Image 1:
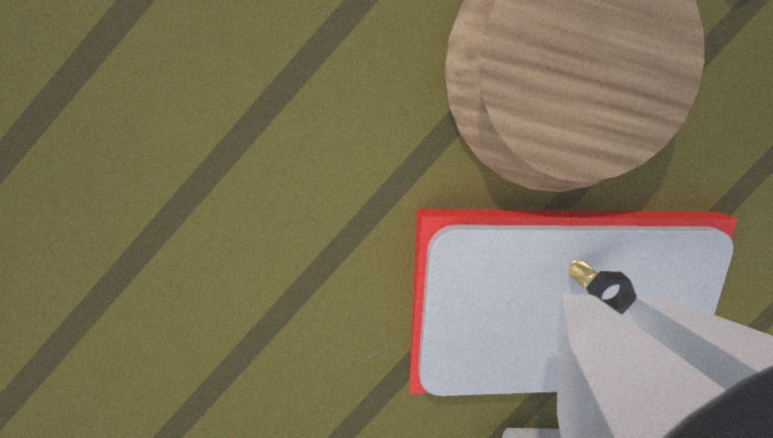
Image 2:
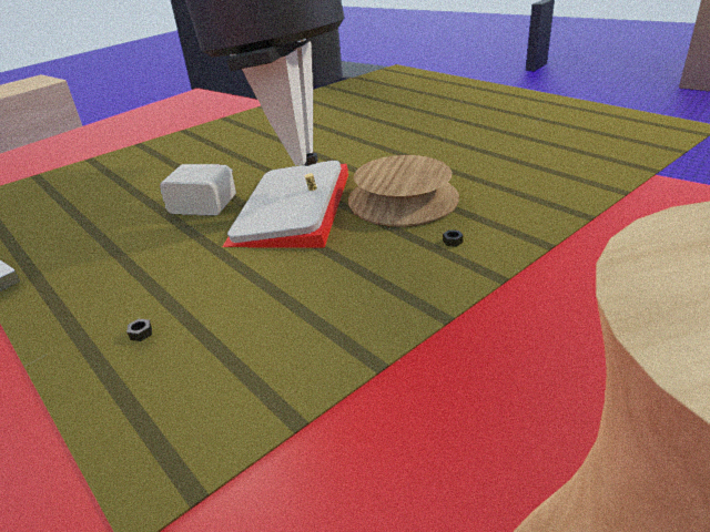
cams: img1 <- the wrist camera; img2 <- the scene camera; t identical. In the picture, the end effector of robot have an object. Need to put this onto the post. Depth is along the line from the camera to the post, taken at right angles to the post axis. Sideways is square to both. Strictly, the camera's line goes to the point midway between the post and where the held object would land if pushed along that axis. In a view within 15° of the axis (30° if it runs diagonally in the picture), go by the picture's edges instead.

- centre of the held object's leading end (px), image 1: [606, 287]
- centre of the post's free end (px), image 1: [594, 284]
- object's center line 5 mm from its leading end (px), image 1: [615, 296]
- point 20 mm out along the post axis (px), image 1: [637, 323]
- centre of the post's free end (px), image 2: [308, 175]
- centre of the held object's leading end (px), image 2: [310, 163]
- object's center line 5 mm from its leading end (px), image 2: [308, 155]
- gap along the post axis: 7.0 mm
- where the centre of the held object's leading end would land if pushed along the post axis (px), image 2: [313, 173]
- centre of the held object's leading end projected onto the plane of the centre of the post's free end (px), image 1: [592, 275]

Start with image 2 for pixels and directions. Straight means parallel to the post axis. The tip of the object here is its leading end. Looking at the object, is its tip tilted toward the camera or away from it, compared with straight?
toward

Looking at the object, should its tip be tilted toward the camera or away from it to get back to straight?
away

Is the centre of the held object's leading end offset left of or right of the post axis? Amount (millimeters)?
2.8 mm right

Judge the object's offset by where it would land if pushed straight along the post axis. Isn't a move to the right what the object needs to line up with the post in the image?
No

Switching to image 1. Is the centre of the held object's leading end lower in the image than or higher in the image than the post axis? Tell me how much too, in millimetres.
1.4 mm higher
